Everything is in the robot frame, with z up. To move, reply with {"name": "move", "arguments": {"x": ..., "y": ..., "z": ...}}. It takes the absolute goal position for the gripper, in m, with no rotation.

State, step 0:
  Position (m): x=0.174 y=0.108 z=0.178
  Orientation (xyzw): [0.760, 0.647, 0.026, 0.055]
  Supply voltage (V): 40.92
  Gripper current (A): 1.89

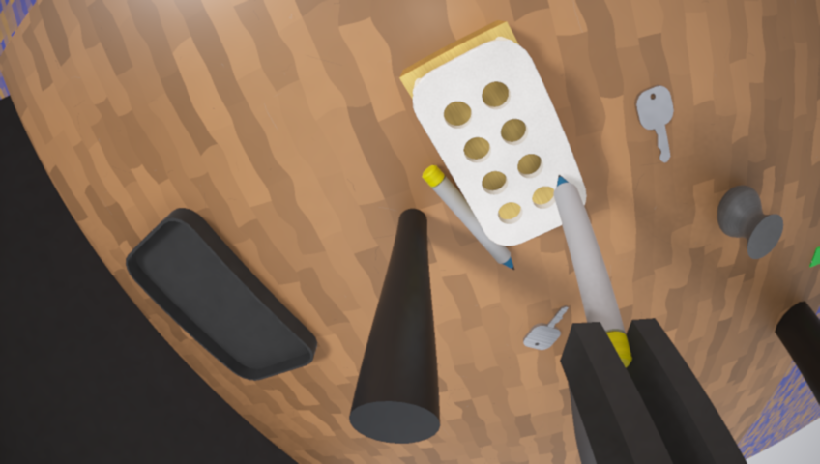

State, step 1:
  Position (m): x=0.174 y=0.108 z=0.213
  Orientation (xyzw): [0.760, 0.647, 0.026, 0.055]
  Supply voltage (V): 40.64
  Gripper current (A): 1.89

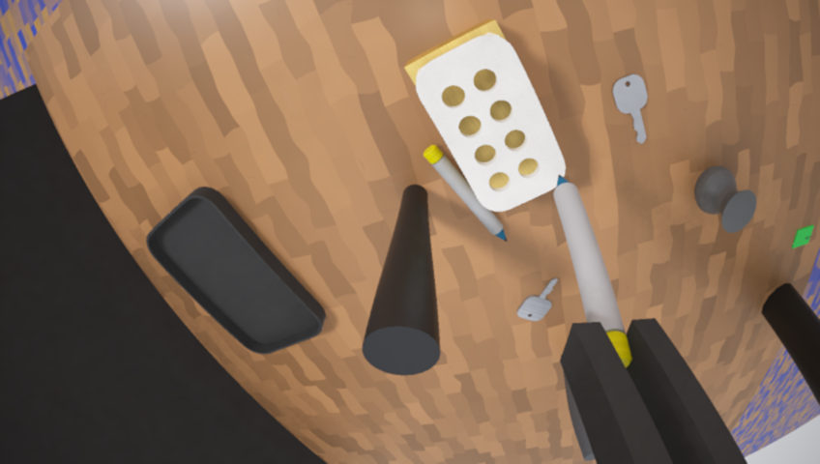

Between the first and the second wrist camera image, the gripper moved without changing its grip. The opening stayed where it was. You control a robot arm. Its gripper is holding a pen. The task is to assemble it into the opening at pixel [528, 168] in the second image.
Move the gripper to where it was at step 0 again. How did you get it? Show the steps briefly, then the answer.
Now at x=0.174 y=0.108 z=0.213
Move by x=0.000 y=0.000 z=-0.035
x: 0.174 + 0.000 = 0.174
y: 0.108 + 0.000 = 0.108
z: 0.213 - 0.035 = 0.178
Final answer: {"name": "move", "arguments": {"x": 0.174, "y": 0.108, "z": 0.178}}
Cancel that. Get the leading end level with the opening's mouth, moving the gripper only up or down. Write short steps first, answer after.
Now at x=0.174 y=0.108 z=0.213
Move by x=0.000 y=0.000 z=-0.039
x: 0.174 + 0.000 = 0.174
y: 0.108 + 0.000 = 0.108
z: 0.213 - 0.039 = 0.174
Final answer: {"name": "move", "arguments": {"x": 0.174, "y": 0.108, "z": 0.174}}
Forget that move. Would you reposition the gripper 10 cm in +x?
{"name": "move", "arguments": {"x": 0.274, "y": 0.108, "z": 0.213}}
